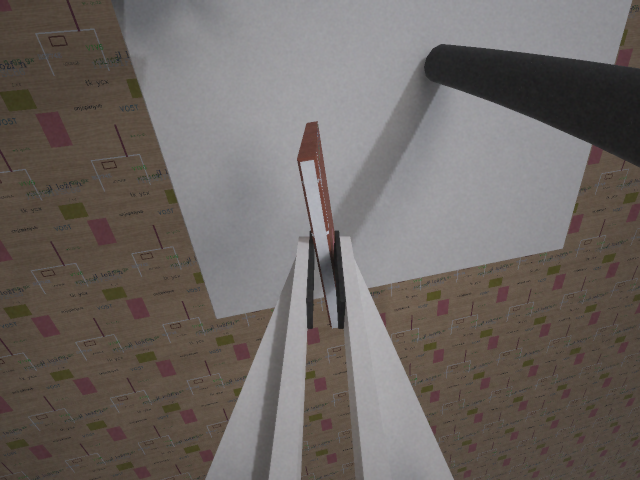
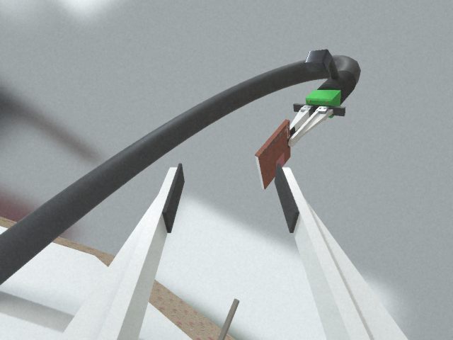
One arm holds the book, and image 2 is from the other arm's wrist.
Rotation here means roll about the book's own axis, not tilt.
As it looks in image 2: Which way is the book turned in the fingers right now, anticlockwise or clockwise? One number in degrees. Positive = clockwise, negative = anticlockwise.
9

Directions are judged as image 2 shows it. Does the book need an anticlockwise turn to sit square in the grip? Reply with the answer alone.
Yes

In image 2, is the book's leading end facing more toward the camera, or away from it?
Toward

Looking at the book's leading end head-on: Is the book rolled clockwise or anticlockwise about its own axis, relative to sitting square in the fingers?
Clockwise

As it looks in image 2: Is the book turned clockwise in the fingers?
Yes
